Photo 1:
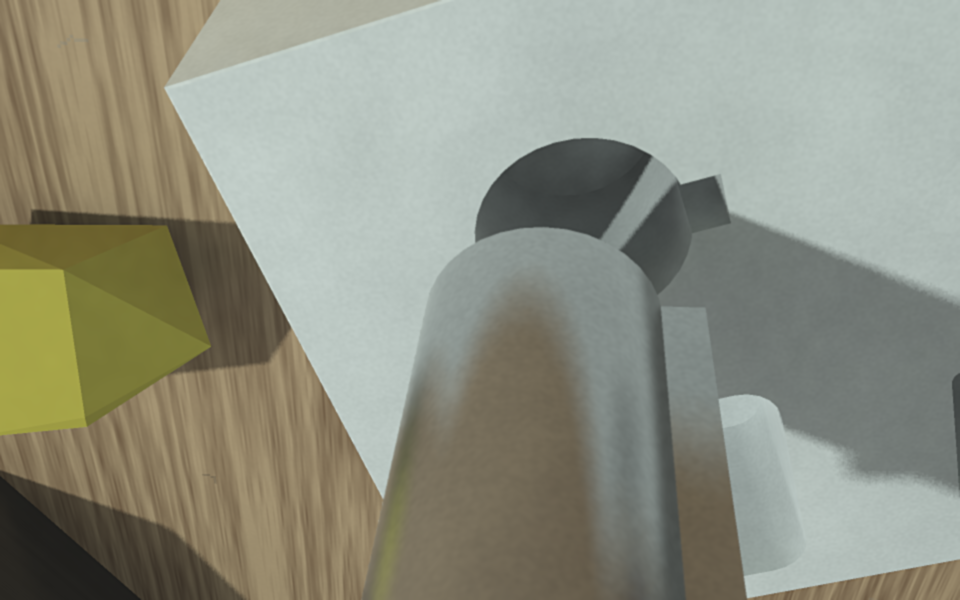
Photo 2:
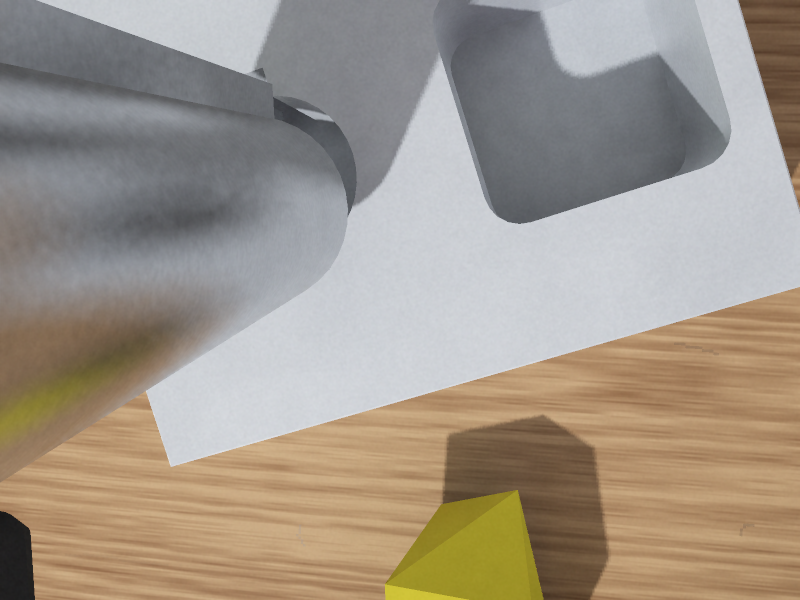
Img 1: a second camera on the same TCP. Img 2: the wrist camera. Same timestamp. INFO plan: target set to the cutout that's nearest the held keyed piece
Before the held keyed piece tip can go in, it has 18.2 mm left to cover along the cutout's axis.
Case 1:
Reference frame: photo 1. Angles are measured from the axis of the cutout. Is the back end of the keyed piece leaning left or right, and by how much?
Left, 5°
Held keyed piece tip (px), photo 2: (256, 211)
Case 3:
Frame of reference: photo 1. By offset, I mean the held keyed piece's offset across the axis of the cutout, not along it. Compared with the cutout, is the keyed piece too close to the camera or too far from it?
Too far
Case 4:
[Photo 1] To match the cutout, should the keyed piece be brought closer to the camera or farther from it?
Closer
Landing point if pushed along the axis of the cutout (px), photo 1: (538, 249)
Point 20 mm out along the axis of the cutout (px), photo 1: (594, 322)
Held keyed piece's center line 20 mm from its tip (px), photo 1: (535, 439)
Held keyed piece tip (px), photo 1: (542, 327)
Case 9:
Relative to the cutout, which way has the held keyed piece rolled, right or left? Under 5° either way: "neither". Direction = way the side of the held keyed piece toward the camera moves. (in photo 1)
Right
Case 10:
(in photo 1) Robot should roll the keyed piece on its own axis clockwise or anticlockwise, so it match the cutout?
anticlockwise
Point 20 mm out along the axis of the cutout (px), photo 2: (238, 172)
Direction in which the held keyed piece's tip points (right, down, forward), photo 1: [0.09, -0.59, 0.80]
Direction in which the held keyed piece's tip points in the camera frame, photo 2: [0.12, -0.16, 0.98]
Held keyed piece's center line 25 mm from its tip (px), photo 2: (200, 221)
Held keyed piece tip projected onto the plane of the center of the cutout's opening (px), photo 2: (288, 213)
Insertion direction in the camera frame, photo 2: [0.15, -0.08, 0.99]
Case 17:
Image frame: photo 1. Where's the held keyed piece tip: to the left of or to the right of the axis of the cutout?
Left
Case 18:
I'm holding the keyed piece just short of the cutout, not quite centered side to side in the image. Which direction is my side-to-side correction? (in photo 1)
Rightward.
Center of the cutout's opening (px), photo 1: (583, 236)
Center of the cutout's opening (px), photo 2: (275, 179)
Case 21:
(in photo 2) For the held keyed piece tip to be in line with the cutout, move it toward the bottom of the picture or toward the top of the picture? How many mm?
6 mm up
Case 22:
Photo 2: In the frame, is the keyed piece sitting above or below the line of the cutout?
Below
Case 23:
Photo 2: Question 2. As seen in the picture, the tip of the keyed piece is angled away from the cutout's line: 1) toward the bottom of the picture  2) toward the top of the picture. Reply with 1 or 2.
2
